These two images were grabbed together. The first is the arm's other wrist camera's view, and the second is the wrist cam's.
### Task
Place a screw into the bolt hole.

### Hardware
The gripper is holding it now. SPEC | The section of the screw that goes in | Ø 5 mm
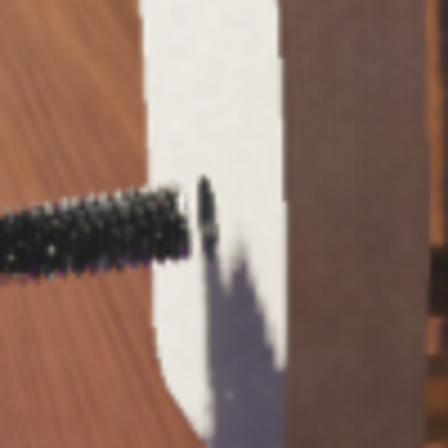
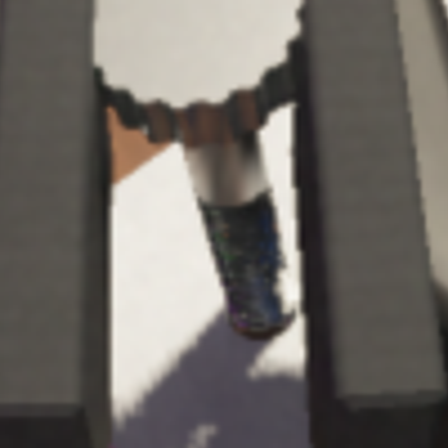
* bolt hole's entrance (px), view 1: [207, 218]
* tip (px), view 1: [184, 221]
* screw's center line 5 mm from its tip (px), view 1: [99, 234]
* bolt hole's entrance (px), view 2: [261, 309]
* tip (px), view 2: [260, 300]
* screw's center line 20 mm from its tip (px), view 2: [223, 152]
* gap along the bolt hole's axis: 1.4 mm
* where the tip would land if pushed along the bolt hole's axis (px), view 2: [261, 309]
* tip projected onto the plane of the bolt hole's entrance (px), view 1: [207, 218]

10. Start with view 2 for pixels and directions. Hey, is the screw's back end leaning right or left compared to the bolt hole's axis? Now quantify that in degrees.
4° left

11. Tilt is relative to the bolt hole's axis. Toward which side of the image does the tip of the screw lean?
Right

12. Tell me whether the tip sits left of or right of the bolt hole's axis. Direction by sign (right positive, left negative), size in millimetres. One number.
0.0
